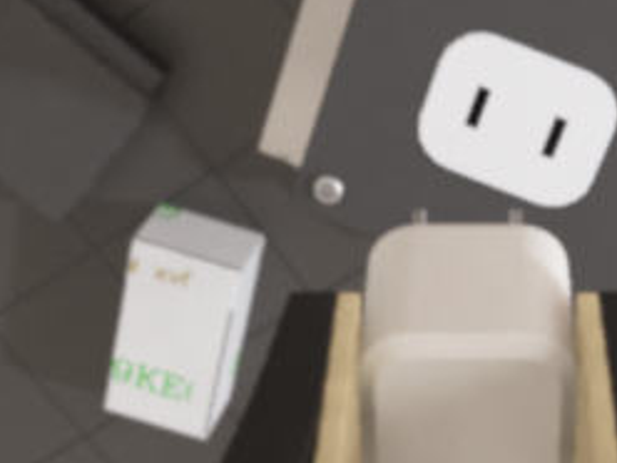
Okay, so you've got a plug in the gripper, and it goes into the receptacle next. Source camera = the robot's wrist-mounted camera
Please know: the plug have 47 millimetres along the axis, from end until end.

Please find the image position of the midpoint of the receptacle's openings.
(516, 122)
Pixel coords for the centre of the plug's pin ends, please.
(467, 230)
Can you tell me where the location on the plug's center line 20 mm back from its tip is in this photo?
(467, 305)
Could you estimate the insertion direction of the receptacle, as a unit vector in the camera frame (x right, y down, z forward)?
[0.15, -0.49, 0.86]
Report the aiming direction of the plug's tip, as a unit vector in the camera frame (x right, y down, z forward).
[0.00, -0.55, 0.84]
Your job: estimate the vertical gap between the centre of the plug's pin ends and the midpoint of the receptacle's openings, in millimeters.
43.6
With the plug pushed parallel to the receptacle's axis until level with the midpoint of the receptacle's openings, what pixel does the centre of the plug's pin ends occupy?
(510, 117)
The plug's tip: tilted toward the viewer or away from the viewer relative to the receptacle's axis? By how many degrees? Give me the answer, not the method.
0 degrees
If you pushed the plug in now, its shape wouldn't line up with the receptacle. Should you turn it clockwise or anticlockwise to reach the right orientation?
Turn it clockwise.
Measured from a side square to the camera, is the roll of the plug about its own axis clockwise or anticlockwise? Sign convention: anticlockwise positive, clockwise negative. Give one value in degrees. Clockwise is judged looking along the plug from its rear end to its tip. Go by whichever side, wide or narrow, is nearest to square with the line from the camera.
0
